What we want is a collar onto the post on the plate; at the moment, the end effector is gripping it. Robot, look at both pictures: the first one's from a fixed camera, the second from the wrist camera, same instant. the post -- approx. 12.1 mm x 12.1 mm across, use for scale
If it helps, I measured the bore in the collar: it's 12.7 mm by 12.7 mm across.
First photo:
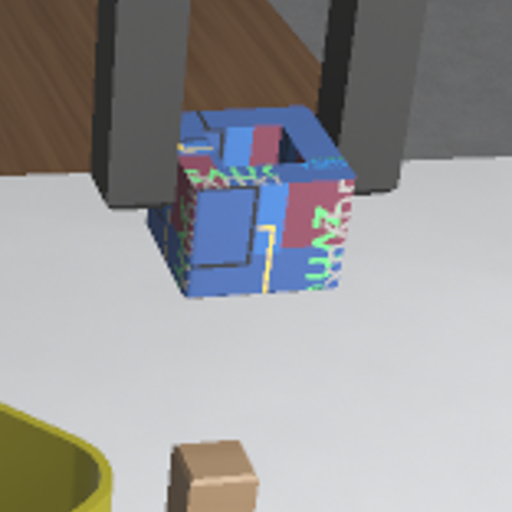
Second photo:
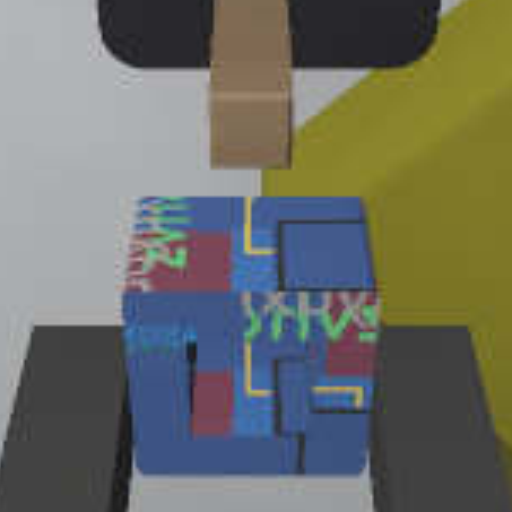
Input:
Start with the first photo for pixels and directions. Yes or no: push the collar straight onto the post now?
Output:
Yes. It's lined up and straight, so guide it straight on.
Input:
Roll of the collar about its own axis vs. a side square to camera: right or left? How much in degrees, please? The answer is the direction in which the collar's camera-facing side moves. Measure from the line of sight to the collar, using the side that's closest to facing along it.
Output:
19° right
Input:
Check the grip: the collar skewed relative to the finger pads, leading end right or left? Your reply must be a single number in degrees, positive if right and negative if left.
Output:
0
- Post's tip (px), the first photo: (215, 459)
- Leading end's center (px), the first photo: (240, 254)
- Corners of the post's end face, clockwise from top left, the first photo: (178, 444), (236, 439), (253, 474), (193, 479)
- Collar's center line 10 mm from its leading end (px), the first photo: (247, 195)
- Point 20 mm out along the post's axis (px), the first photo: (227, 357)
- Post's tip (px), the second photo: (251, 134)
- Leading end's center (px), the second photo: (251, 287)
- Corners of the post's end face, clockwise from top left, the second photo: (214, 100), (288, 100), (286, 166), (215, 166)
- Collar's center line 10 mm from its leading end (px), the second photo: (251, 341)
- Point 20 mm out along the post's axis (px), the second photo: (251, 205)
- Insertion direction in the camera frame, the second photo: [0.00, -0.59, 0.80]
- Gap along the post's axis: 3.85 cm
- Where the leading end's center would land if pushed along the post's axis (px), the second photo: (251, 133)
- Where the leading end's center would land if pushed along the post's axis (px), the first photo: (215, 459)
